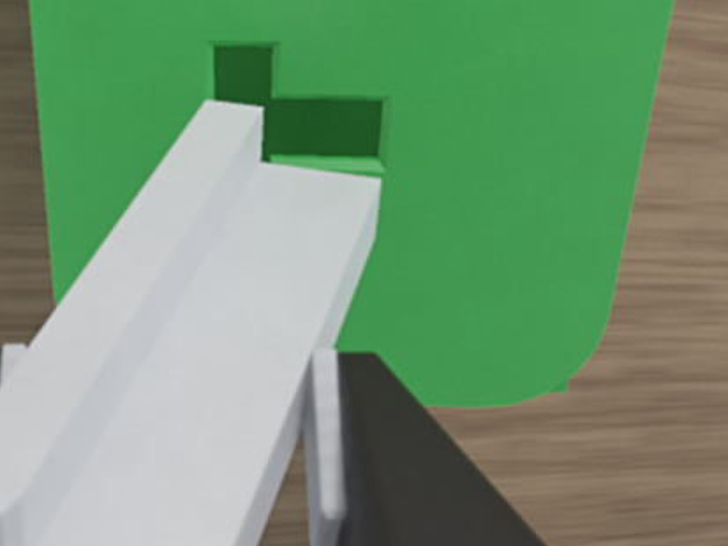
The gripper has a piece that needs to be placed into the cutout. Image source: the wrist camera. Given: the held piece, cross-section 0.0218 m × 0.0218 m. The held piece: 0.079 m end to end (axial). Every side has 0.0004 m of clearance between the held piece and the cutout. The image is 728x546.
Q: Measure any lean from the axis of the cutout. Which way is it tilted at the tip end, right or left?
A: right

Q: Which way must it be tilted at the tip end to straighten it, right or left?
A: left

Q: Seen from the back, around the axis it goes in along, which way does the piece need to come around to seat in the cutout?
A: Counterclockwise

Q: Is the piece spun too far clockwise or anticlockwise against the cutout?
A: clockwise
